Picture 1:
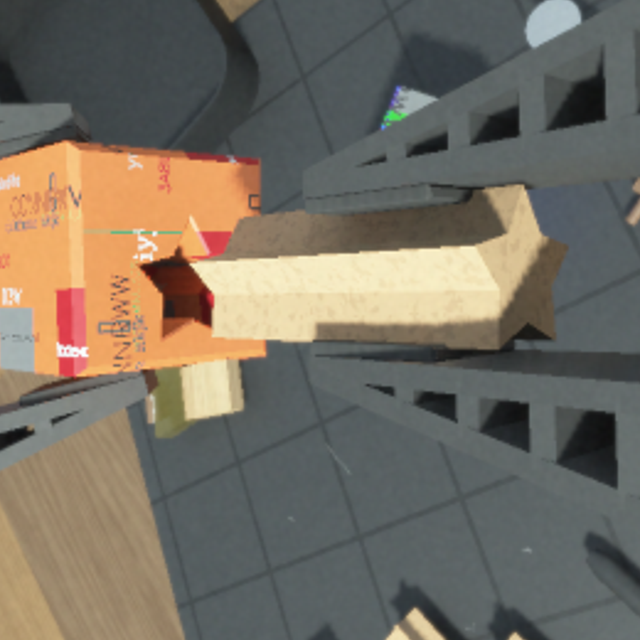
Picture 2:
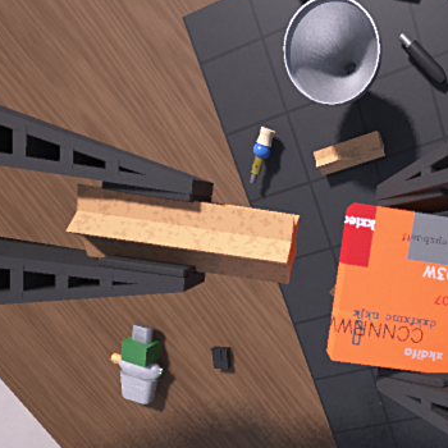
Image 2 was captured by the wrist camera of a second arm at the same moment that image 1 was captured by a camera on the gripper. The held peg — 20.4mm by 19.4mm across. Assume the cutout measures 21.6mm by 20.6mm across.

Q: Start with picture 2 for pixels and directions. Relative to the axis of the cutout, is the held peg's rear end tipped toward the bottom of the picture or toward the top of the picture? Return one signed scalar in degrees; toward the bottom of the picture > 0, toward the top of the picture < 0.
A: 0
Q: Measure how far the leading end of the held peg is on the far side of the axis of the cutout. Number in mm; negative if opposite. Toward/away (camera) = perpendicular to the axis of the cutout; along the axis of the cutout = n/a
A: 0
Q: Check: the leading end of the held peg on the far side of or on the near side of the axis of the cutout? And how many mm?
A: 0 mm
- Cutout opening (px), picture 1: [193, 283]
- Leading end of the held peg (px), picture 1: [241, 282]
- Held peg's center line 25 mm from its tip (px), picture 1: [348, 278]
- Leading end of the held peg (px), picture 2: [293, 246]
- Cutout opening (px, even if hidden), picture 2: [341, 253]
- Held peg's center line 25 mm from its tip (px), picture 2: [202, 233]
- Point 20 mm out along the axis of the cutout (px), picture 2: [270, 243]
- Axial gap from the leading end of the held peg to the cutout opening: 14 mm
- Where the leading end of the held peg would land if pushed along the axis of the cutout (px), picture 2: [341, 253]
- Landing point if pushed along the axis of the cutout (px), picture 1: [193, 283]
